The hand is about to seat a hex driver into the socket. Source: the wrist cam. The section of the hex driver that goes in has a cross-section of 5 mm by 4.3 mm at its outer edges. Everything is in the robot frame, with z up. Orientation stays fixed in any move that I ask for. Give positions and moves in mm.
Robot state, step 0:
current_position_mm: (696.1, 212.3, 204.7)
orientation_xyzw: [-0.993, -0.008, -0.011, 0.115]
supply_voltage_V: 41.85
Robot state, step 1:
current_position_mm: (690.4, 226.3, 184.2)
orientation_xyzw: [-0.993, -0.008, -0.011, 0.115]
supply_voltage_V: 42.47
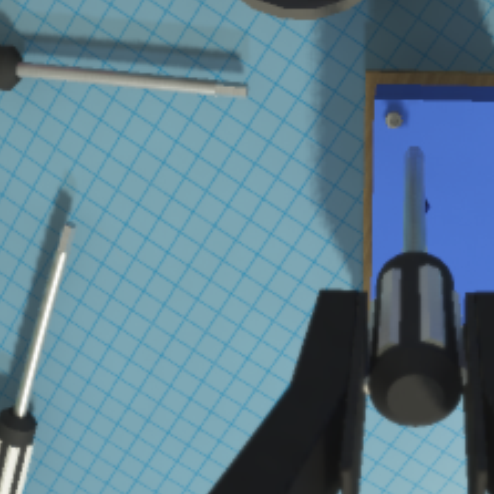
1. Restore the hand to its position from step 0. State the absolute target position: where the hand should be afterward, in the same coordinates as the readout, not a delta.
(696.1, 212.3, 204.7)
